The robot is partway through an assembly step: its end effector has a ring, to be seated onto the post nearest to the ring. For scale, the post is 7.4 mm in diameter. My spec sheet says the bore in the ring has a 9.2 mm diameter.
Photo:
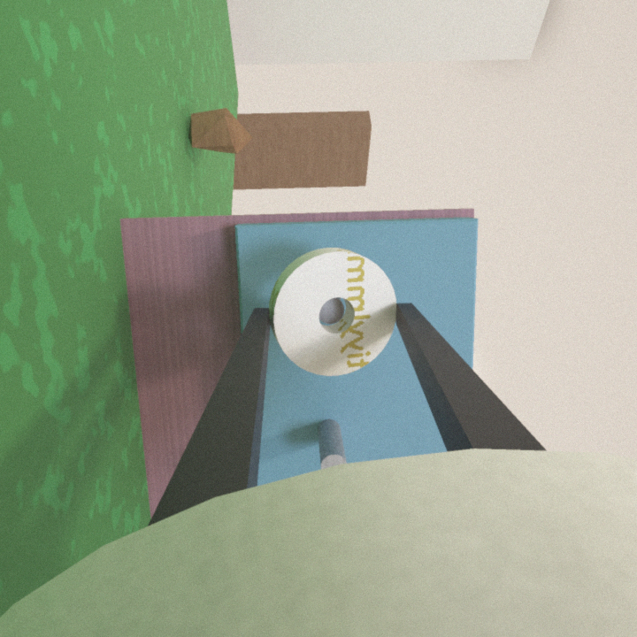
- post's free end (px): (330, 310)
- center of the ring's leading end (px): (328, 308)
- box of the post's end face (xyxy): [316, 296, 344, 324]
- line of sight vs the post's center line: 12°
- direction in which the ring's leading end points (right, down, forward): [-0.25, -0.26, 0.93]
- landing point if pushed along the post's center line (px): (328, 305)
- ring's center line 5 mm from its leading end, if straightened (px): (329, 312)

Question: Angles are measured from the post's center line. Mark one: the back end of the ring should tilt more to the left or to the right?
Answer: left

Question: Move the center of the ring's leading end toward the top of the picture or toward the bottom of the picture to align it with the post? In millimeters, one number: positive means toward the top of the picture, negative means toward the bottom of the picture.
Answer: -1.3

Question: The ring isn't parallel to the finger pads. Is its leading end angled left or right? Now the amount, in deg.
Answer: left, 12°
